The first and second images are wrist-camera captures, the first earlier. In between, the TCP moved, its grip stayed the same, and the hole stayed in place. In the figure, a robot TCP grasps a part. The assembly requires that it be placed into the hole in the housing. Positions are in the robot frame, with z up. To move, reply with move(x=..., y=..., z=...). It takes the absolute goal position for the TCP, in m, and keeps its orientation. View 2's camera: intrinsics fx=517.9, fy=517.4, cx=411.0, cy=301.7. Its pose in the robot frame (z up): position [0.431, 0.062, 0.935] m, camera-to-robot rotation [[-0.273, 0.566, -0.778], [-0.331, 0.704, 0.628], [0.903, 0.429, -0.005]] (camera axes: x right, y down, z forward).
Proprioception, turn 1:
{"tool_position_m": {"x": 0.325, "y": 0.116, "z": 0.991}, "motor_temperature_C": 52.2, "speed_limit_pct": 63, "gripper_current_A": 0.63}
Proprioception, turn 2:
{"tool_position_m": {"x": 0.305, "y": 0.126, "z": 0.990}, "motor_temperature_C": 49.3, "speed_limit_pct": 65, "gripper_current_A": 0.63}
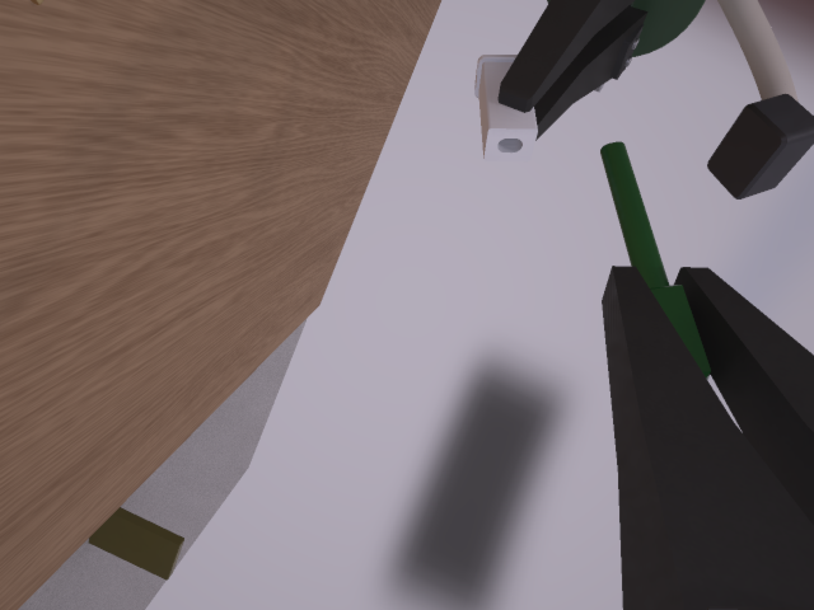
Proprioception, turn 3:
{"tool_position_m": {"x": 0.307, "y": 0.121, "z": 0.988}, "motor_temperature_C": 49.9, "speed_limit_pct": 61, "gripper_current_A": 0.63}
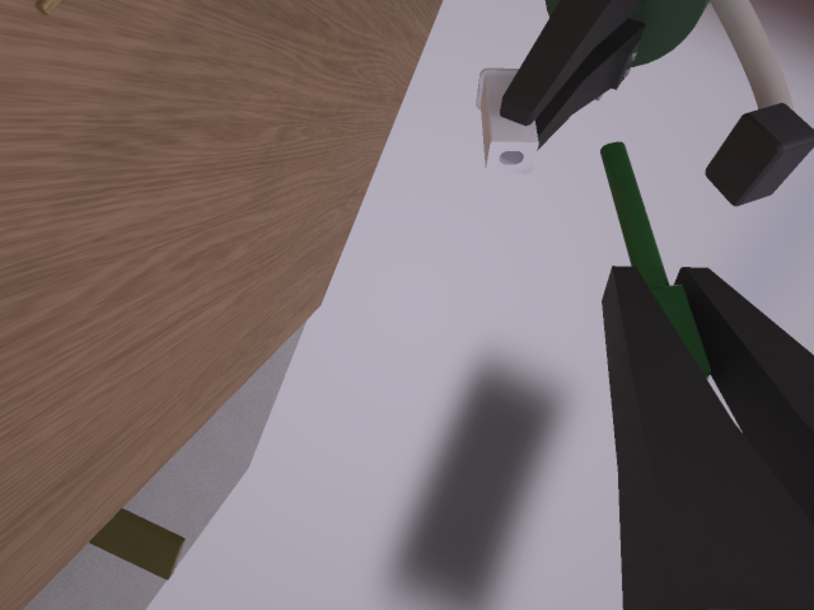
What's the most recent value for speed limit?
61%
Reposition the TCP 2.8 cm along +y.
move(x=0.307, y=0.149, z=0.988)
